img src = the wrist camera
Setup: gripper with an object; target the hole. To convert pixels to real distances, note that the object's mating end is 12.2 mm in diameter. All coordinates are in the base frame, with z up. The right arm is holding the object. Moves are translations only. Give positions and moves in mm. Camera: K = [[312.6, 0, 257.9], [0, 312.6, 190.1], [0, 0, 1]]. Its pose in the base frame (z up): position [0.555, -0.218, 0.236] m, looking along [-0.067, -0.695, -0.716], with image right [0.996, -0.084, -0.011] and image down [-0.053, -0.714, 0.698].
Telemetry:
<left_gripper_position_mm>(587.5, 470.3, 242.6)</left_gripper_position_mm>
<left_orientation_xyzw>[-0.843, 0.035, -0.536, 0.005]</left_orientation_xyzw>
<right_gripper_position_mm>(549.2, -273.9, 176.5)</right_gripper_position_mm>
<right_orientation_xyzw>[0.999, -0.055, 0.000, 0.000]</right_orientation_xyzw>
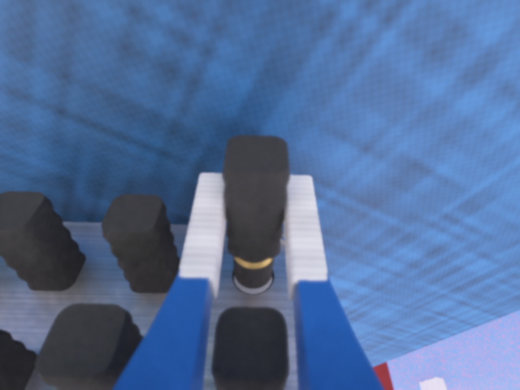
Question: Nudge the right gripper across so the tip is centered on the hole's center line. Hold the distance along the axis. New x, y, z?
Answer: (549.2, -273.9, 176.5)

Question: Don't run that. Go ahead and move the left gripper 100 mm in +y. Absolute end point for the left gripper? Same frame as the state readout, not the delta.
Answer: (587.5, 570.3, 242.6)
